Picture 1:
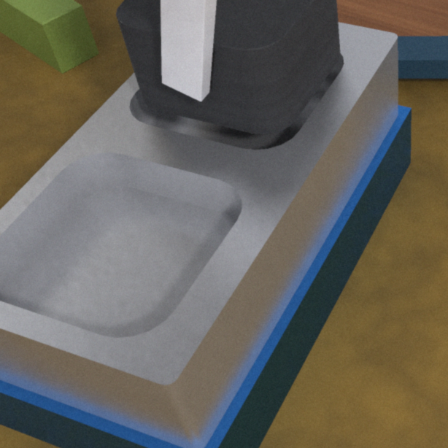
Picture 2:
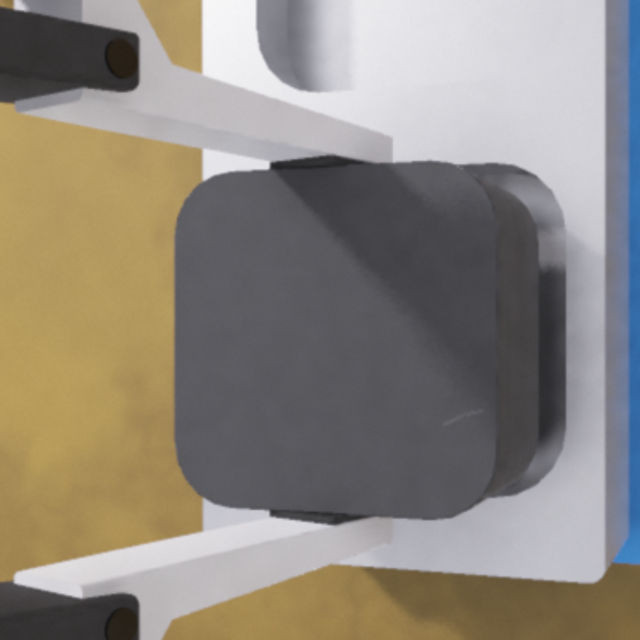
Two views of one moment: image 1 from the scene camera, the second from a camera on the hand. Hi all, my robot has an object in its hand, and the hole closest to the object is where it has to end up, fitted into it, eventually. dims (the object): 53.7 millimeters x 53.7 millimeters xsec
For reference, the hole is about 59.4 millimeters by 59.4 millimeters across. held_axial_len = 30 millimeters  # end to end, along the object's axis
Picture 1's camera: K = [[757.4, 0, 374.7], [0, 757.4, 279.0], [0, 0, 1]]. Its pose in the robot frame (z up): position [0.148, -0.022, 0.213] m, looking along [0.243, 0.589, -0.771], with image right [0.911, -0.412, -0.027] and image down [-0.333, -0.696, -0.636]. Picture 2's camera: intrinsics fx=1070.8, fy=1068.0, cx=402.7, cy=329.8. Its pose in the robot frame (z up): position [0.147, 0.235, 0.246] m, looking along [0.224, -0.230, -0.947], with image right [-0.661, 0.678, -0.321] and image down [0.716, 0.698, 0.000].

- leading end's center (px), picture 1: [243, 73]
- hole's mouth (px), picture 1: [239, 81]
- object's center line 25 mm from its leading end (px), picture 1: [230, 4]
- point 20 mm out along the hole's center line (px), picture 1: [228, 27]
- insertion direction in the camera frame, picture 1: [0.03, 0.64, 0.77]
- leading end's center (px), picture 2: [391, 338]
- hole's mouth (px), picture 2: [403, 330]
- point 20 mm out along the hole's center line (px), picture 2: [364, 330]
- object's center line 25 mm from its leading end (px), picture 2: [338, 339]
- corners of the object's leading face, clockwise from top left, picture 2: [256, 195], [538, 182], [539, 494], [256, 480]
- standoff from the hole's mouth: 2.5 mm
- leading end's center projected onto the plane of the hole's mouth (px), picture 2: [396, 338]
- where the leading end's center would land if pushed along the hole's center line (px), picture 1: [245, 79]

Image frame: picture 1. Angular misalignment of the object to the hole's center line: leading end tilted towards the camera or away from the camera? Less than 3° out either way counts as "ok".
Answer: ok

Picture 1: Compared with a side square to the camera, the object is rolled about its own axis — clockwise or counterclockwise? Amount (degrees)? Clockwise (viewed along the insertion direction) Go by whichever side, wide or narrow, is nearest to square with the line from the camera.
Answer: clockwise, 34°

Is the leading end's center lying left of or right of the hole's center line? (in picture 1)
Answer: right

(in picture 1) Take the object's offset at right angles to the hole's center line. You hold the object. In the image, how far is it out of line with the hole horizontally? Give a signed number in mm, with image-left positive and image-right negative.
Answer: -2.0 mm
